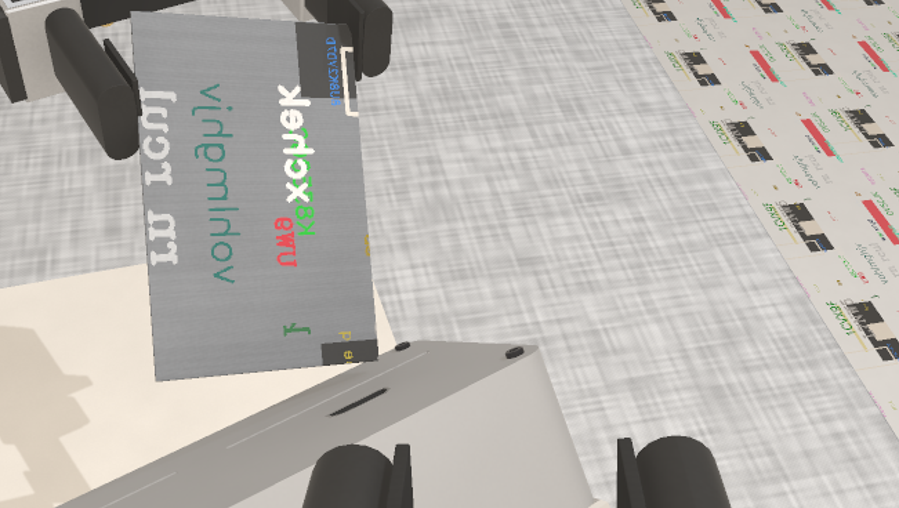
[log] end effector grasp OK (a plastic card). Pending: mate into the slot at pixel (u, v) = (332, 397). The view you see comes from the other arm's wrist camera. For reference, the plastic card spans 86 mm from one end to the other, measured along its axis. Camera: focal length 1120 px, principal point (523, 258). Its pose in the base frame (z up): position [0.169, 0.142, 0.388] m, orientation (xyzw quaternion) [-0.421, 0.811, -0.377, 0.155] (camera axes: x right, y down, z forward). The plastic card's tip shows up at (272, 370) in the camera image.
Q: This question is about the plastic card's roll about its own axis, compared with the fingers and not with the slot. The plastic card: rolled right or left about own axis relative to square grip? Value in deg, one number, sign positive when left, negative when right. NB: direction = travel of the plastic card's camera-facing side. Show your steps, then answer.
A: Across its tip, its midline runs from (162, 381) to (373, 361)
Square in the fingers, that would run from (161, 381) to (374, 361)
So it's rolled about 1° right
Answer: -1

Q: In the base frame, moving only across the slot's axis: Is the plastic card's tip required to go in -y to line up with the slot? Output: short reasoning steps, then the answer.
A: Move right ≈ 10.6 mm, along [-0.21, -0.96, 0.18]
Move away from the camera ≈ -1.8 mm, along [0.73, -0.28, -0.62]
y: 10.6 × -0.96 + -1.8 × -0.28 = -9.7 mm
Answer: yes

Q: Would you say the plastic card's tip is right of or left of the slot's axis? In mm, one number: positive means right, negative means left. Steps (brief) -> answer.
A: Tip at (272, 370), slot at (332, 397)
Gap along the axis ≈ 11.1 mm
Pushed straight in, it lands at (289, 413)
Its miss has a component of 45.3 px left
Scale that way ≈ 4.28 px/mm
Offset = 45.3 / 4.28 = 10.6 mm
Answer: -10.6

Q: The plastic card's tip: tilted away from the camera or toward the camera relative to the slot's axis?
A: toward

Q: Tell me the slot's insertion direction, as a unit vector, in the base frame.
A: [-0.64, 0.00, -0.76]

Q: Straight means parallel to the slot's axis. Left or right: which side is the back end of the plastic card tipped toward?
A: Right

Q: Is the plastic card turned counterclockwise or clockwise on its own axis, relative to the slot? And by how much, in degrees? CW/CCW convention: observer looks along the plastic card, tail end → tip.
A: 0 degrees

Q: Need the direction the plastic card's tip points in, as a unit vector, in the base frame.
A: [-0.66, 0.32, -0.68]
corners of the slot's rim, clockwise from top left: (227, 446), (424, 352), (427, 352), (229, 447)
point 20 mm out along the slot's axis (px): (301, 320)
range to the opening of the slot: 27.5 cm
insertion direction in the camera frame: [0.34, 0.93, 0.14]
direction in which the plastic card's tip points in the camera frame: [0.09, 0.99, -0.08]
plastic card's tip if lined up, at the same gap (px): (315, 355)
